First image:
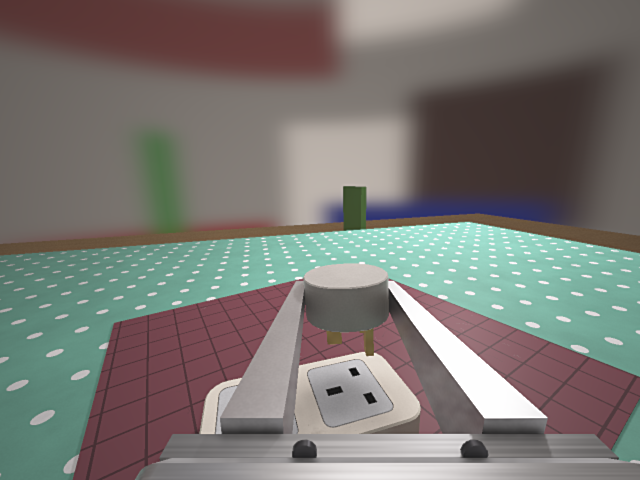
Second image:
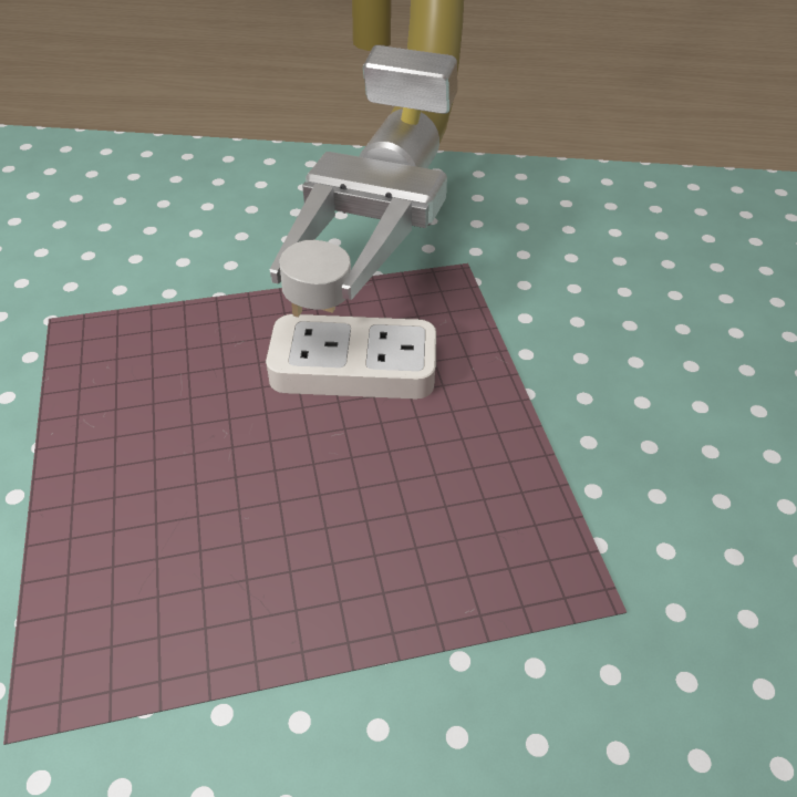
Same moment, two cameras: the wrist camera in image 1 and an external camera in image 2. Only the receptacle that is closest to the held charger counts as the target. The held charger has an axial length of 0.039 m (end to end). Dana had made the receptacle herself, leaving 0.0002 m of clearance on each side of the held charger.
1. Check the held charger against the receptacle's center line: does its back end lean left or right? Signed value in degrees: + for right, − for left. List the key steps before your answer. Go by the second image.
Bottom at (317, 306)
30 mm back along its center line: (315, 272)
If it were straight, that would be at (314, 270)
The difference has a component of 0.8 px right
At about 1.6 px/mm, that's 0.8 / 1.6 = 0.5 mm
Its back end leans asin(0.5 / 30) = 1° that way, so its bottom points left
Answer: +1

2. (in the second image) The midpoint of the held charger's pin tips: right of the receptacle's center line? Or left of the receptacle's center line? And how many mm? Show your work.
Bottom at (317, 306), receptacle at (320, 343)
Gap along the axis ≈ 31.3 mm
Pushed straight in, it lands at (320, 341)
Its miss has a component of 0.4 px right
Scale that way ≈ 1.46 px/mm
Offset = 0.4 / 1.46 = 0.3 mm
Answer: 0.3 mm right

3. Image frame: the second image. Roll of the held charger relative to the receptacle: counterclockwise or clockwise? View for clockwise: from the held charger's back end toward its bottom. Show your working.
Across its bottom, its midline runs from (301, 302) to (333, 311)
Matched to the receptacle, that would run from (300, 305) to (335, 308)
So it's rolled about 16° clockwise
Answer: Clockwise

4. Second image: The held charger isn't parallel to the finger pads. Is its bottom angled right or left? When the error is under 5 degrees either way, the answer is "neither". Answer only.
neither

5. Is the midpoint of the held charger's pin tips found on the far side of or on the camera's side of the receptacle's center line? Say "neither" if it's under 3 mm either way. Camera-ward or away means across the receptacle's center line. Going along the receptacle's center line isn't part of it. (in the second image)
neither
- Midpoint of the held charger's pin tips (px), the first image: (348, 342)
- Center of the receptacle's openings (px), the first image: (346, 387)
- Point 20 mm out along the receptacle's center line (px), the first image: (346, 357)
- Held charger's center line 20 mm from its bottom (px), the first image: (346, 308)
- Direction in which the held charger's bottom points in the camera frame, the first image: [0.06, 0.98, 0.18]
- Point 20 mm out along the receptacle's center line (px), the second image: (318, 322)
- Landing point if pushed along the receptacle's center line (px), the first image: (348, 390)

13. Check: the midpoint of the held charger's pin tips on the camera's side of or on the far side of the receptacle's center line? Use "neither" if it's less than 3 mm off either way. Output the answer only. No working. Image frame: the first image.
neither

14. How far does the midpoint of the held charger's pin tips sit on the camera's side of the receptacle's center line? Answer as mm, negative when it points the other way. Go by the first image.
+2.0

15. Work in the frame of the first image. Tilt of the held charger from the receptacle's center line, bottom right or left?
Right

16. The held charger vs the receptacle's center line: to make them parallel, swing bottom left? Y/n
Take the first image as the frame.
Yes

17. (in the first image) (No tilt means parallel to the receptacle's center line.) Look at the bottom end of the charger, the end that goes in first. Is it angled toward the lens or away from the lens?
toward

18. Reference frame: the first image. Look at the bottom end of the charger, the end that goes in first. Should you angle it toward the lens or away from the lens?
away
